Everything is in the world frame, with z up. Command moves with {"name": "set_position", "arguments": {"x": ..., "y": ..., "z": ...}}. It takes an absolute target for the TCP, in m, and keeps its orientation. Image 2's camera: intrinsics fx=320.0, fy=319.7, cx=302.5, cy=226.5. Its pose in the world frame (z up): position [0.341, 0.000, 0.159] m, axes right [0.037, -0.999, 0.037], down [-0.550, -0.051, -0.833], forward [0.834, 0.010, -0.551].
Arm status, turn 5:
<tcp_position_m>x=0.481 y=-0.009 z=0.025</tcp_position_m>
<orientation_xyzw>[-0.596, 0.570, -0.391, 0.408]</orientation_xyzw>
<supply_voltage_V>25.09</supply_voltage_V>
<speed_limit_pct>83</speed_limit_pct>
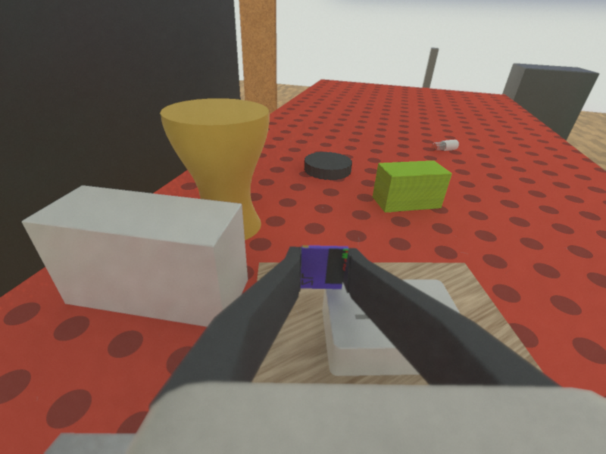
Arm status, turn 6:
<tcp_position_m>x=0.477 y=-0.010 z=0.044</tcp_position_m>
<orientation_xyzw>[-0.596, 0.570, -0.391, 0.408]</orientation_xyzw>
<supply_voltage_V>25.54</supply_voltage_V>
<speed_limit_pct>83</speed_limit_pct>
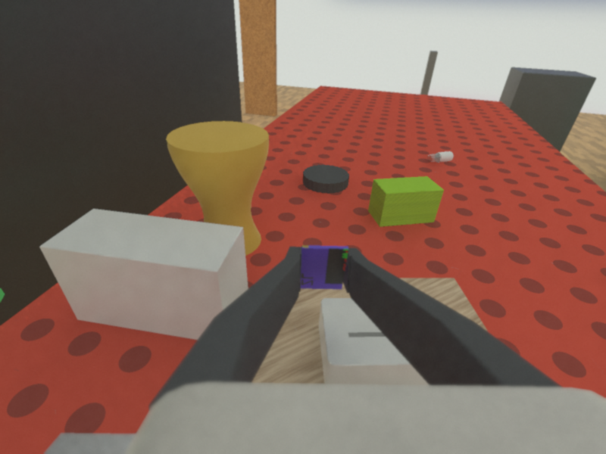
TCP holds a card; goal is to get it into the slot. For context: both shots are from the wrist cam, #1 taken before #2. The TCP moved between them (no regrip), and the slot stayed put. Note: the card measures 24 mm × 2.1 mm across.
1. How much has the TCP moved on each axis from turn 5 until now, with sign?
x=-0.004 y=-0.001 z=0.019
